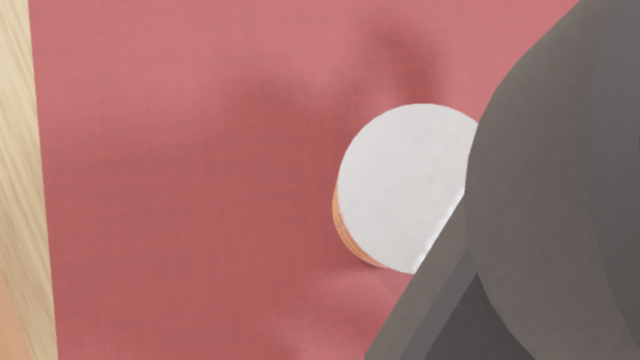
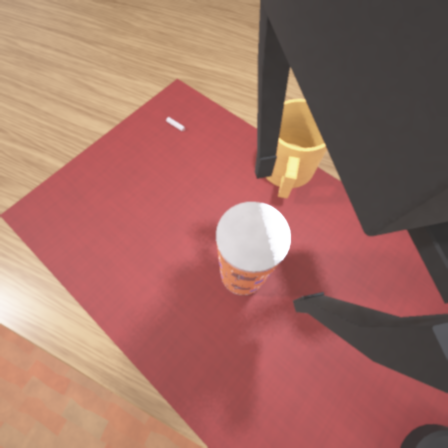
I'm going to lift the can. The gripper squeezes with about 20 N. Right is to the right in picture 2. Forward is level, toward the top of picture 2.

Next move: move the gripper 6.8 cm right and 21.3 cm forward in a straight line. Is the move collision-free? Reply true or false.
true
